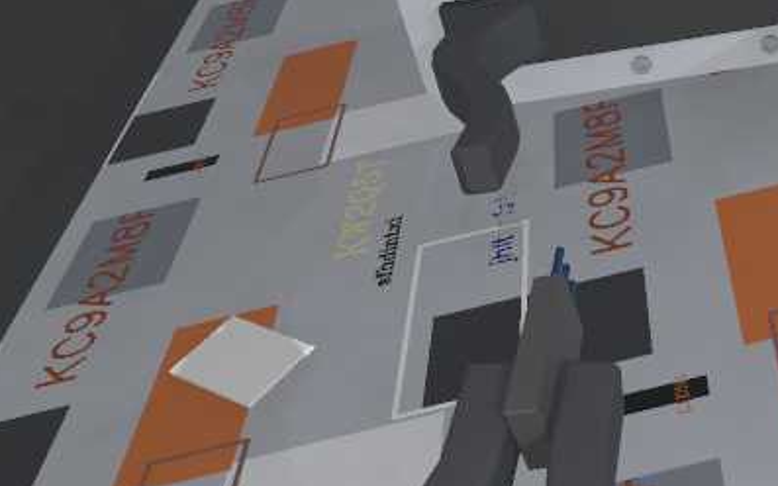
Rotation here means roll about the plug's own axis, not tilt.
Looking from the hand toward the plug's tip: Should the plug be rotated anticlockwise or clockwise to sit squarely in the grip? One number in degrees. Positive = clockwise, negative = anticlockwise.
+9
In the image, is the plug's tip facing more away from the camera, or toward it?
Away
